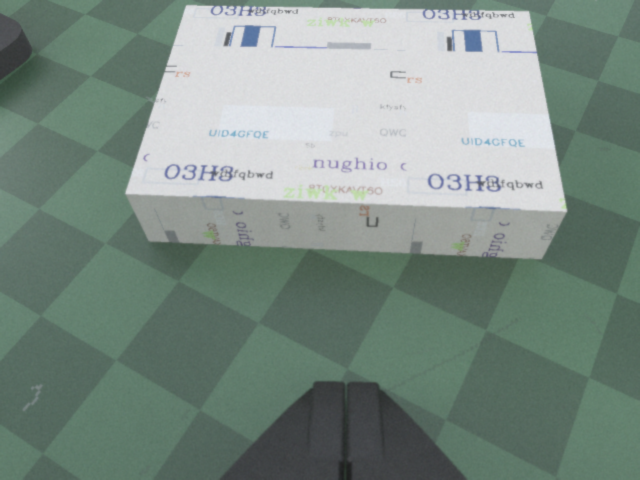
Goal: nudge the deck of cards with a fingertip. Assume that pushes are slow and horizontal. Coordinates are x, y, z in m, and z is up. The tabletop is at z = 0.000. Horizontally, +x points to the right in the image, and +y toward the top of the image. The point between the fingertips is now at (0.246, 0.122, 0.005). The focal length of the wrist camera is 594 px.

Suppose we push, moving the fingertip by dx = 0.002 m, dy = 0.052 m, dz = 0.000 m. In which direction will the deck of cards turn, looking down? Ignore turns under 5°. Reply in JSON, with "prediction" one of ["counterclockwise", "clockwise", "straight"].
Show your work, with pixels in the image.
The push goes from (346, 395) to (346, 196).
In the image, it goes mostly up.
The center of mass is at (347, 120). Projected to the push's height, it's at (347, 133).
The push's line passes through the center of mass.
Pushing up, through the center of mass, slides it with almost no turn.
Answer: {"prediction": "straight"}
